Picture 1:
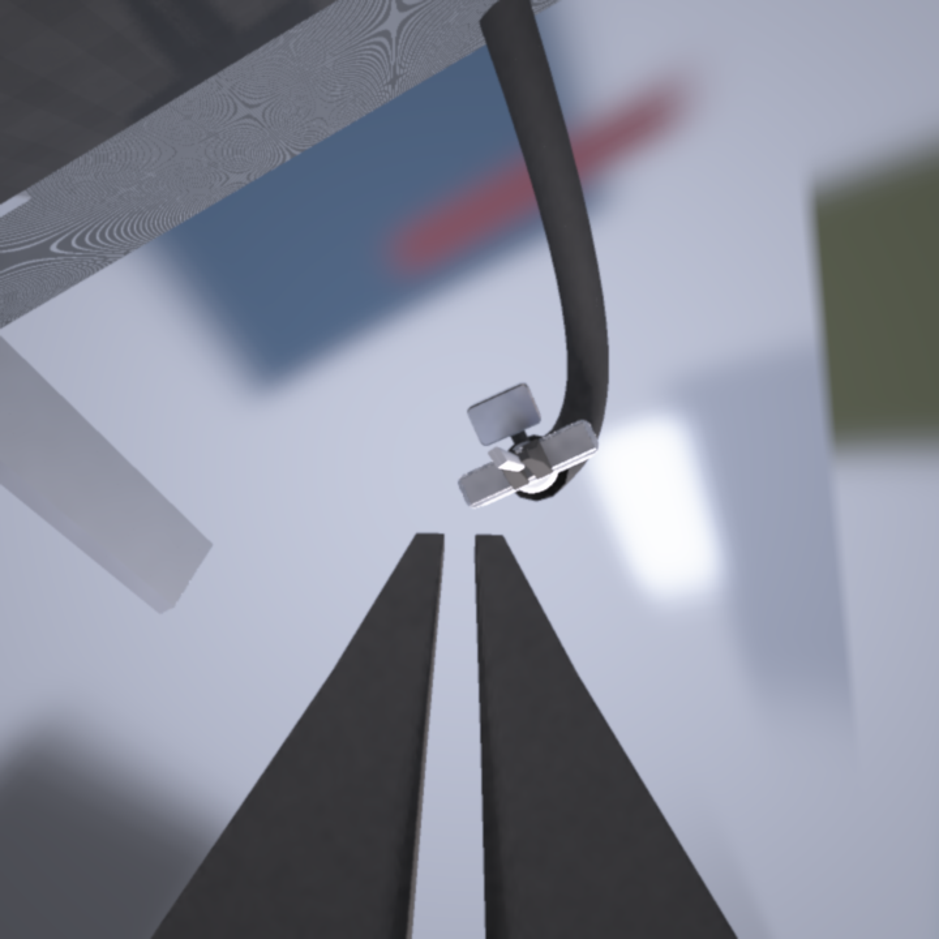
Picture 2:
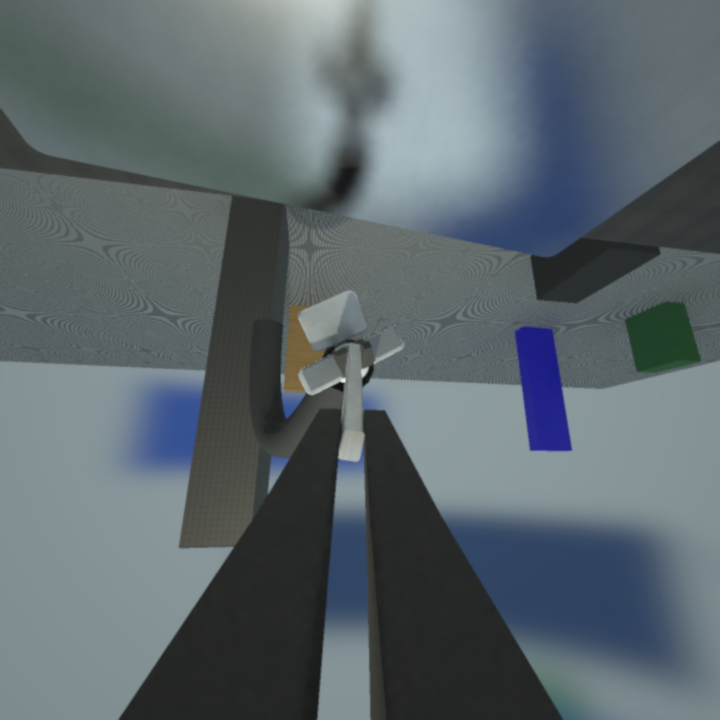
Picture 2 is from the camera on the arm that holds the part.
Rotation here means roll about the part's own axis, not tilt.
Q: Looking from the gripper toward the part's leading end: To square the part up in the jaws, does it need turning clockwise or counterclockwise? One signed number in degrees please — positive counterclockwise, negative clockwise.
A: 8
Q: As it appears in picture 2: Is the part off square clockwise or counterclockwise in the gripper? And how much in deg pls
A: 8° clockwise
